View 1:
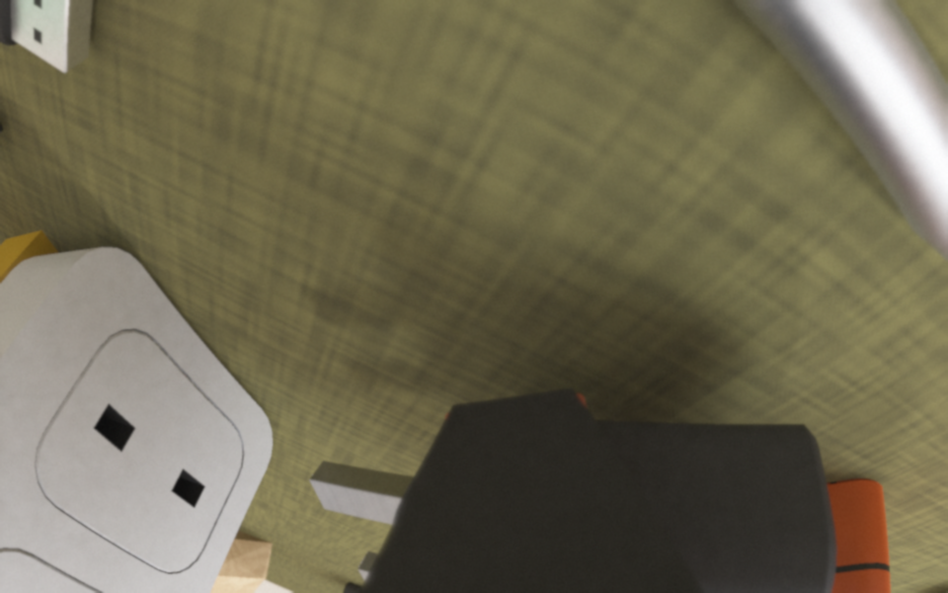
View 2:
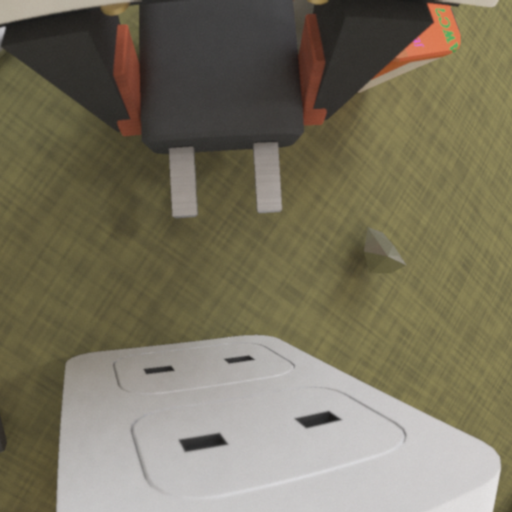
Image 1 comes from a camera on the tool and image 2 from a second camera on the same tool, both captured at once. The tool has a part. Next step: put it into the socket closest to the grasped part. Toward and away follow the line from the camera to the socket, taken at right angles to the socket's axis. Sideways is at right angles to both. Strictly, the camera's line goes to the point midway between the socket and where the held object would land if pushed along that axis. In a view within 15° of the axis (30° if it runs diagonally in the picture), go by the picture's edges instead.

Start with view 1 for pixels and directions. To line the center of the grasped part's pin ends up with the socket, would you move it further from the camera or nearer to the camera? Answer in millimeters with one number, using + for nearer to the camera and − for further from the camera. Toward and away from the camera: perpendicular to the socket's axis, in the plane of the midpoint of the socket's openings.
9.9

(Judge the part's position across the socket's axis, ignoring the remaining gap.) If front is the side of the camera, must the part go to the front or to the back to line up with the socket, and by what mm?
To the front, 9.9 mm.

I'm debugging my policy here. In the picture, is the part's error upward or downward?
Downward

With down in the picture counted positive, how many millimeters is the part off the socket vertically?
1.7 mm

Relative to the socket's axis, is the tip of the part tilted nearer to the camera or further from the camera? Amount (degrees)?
1° further

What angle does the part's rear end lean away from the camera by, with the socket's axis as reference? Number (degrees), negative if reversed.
-1

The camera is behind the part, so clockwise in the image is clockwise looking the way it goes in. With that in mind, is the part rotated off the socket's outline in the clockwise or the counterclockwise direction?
It's rotated off in the clockwise direction.

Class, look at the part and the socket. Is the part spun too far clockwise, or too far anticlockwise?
clockwise
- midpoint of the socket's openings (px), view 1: [153, 460]
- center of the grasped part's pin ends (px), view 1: [345, 531]
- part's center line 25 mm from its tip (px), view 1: [495, 562]
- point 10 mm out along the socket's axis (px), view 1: [185, 472]
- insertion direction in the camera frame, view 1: [-0.93, -0.01, 0.36]
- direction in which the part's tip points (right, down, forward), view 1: [-0.93, 0.00, 0.36]
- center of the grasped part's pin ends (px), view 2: [227, 214]
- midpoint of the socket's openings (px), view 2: [199, 364]
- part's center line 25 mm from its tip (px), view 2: [222, 121]
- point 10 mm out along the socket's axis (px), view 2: [197, 328]
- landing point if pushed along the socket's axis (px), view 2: [234, 358]
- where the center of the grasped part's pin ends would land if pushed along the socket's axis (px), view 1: [187, 482]
